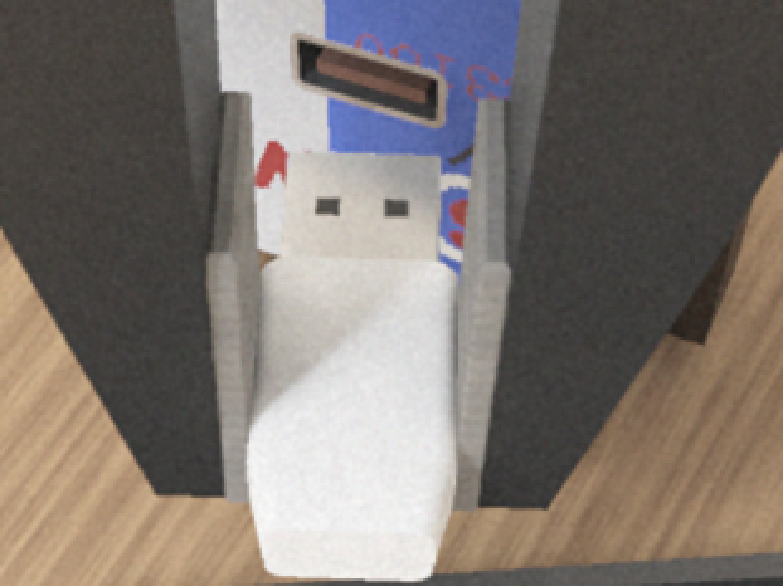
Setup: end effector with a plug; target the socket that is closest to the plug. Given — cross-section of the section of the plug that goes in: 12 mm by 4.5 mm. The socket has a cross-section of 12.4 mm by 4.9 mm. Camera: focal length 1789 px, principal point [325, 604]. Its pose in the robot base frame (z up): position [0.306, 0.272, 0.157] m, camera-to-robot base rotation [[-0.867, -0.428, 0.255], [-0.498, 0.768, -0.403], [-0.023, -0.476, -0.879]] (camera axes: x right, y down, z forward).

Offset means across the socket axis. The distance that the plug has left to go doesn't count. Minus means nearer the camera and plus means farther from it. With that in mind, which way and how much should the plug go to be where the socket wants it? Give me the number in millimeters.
+1.1 mm
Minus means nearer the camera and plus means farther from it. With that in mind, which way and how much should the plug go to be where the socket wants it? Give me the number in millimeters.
+1.1 mm
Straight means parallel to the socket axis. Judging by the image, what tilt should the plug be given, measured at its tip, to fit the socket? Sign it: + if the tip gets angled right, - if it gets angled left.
19°
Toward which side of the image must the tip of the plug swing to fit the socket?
Right
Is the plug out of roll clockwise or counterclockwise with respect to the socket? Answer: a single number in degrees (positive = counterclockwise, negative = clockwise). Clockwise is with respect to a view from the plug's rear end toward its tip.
-1
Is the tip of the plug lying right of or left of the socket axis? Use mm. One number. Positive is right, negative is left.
3.3
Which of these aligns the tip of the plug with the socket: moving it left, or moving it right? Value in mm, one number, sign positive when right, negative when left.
-3.3
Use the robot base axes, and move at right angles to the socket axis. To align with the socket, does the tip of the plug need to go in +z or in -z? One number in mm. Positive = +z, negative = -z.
0.1
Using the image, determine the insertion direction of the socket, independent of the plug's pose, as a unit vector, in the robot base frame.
[0.12, -0.99, 0.00]
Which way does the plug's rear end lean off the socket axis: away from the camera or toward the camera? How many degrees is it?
7° toward
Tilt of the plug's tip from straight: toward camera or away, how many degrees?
Away, 7°
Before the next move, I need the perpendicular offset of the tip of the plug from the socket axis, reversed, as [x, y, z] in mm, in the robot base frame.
[3.4, 0.4, 0.1]
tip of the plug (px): [363, 171]
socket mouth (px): [367, 80]
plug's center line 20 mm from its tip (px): [355, 376]
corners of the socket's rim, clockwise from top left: [296, 37], [438, 78], [436, 122], [298, 81]
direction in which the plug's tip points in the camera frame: [0.04, -0.88, 0.48]
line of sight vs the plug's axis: 48°
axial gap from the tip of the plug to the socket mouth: 9.1 mm
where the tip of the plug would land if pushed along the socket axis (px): [406, 92]
